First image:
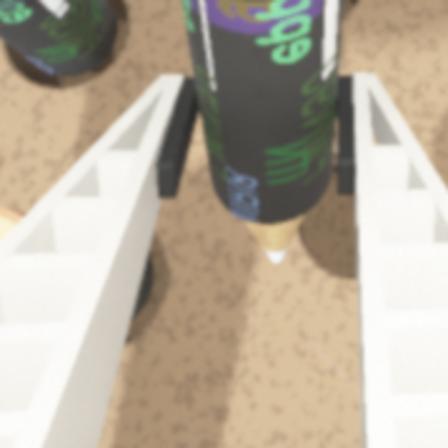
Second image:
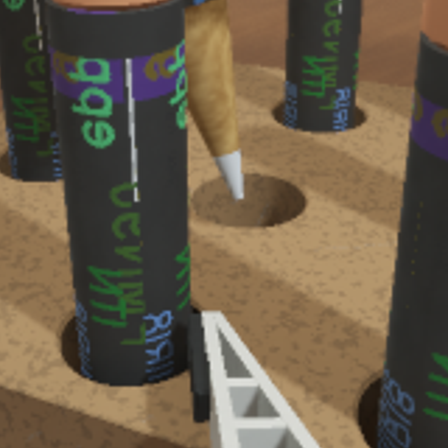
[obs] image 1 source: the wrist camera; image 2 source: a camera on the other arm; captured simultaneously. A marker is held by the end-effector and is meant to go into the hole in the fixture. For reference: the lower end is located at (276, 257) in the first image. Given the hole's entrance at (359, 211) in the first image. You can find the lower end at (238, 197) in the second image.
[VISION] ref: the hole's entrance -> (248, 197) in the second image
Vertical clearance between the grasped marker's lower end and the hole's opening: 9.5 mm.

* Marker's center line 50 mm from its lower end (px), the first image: (270, 127)
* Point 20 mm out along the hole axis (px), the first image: (363, 204)
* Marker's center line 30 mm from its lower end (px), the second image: (196, 47)
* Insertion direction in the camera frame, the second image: [0.00, 0.89, 0.45]
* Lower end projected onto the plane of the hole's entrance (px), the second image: (238, 239)
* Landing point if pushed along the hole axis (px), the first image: (279, 258)
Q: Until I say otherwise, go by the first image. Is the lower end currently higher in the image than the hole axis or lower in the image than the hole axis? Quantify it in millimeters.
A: Lower, 9 mm
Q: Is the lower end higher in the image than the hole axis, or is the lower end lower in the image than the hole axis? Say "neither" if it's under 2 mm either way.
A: Lower
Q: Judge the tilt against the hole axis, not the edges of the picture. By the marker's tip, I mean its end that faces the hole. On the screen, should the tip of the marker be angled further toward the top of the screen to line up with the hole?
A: Yes
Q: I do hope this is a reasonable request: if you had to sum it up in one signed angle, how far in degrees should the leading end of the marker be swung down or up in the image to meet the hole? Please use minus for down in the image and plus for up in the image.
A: +20°
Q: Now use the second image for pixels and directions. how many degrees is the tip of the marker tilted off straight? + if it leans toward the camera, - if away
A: +13°
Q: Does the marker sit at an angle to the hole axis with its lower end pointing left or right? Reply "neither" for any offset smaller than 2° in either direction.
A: Right
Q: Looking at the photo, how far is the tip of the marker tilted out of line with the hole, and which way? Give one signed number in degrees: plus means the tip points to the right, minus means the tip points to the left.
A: 16°
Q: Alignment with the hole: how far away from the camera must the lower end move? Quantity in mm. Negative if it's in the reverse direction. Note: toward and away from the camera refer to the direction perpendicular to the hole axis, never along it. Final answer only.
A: 18
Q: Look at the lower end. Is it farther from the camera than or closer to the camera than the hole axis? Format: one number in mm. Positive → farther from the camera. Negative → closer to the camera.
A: -18
